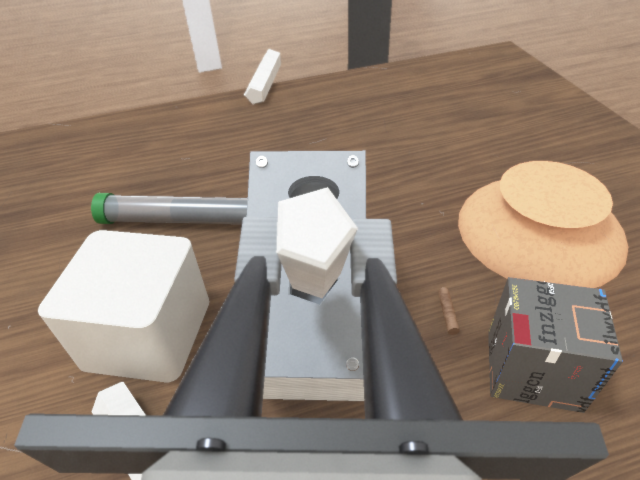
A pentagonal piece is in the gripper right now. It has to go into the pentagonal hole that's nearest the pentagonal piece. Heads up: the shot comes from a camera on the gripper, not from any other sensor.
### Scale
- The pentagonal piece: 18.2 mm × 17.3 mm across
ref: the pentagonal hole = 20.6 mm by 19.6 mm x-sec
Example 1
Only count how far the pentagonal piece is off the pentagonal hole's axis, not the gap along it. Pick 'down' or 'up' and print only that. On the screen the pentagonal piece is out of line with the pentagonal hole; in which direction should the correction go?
up
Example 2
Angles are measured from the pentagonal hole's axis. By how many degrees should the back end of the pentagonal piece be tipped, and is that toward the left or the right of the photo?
4°, toward the left.
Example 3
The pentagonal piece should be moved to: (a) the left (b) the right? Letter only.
a
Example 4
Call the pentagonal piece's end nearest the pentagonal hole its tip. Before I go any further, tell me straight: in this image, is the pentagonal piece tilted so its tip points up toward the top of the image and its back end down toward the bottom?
Yes
